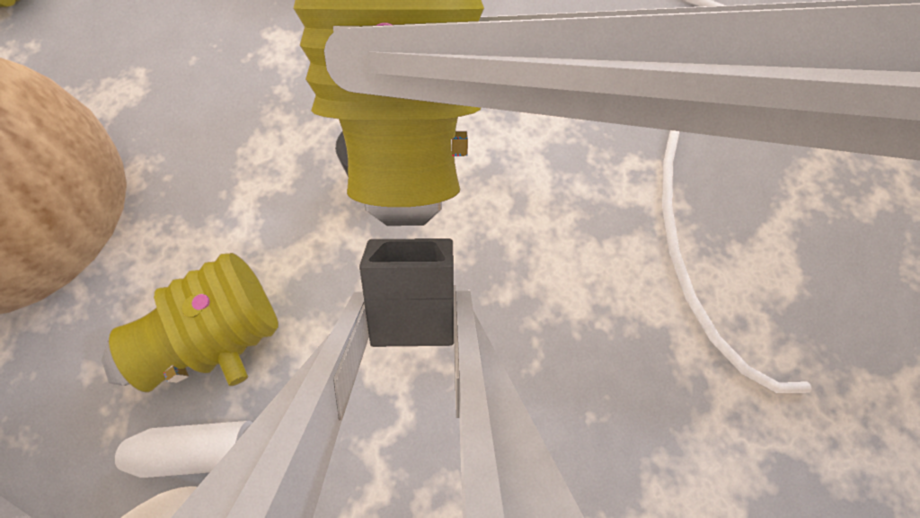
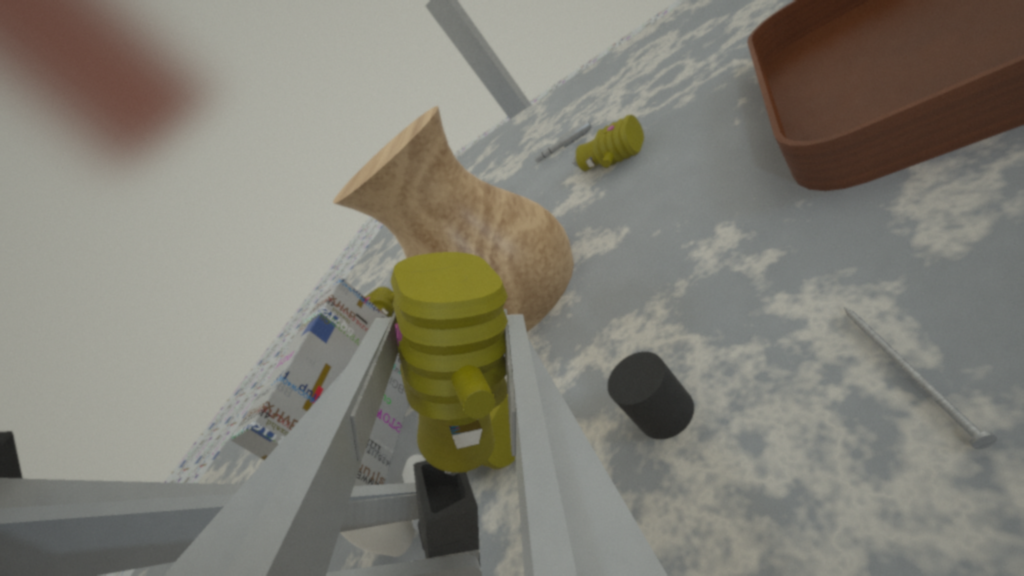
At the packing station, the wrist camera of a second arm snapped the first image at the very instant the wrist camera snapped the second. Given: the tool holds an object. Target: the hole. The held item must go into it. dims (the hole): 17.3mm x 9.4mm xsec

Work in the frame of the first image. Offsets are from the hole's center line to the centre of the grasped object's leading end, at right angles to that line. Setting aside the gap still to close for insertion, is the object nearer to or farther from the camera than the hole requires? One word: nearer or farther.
farther

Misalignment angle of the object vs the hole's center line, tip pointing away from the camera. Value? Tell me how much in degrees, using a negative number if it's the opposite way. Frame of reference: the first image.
0

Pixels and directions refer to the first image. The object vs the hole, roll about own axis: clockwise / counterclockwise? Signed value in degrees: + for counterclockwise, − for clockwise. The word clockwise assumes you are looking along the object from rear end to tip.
0
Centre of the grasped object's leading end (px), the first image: (406, 221)
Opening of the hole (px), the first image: (408, 251)
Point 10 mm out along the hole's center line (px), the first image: (405, 211)
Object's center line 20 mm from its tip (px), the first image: (400, 134)
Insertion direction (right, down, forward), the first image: [0.00, 0.85, 0.52]
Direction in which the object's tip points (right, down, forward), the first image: [0.00, 0.85, 0.52]
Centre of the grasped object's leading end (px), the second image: (457, 461)
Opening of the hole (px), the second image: (443, 483)
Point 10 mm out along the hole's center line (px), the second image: (441, 452)
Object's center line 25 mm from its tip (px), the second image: (452, 378)
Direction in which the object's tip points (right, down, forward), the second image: [0.00, 0.93, 0.38]
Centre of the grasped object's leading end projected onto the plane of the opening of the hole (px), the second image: (458, 478)
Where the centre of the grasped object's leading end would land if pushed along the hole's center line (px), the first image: (407, 242)
